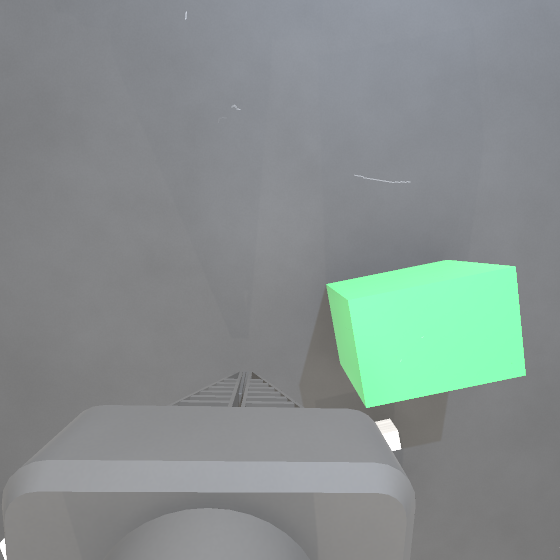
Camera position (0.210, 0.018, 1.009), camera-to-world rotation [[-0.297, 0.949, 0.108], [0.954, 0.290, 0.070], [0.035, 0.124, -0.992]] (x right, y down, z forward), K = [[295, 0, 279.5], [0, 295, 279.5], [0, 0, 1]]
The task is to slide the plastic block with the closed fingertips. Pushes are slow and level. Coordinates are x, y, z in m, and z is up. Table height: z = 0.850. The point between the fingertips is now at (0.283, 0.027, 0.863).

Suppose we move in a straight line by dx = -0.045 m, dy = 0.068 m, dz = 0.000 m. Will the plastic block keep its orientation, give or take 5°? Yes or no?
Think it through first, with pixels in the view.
The push goes from (245, 384) to (396, 340).
In the view, it goes mostly right.
The center of mass is at (412, 323). Projected to the push's height, it's at (403, 318).
The push's line passes below the center of mass.
Pushing right, below the center of mass, turns it counterclockwise.
Answer: No

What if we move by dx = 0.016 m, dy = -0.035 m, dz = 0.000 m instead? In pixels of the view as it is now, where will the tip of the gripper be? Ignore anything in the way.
(172, 394)

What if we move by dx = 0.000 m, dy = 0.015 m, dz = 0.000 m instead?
(272, 392)
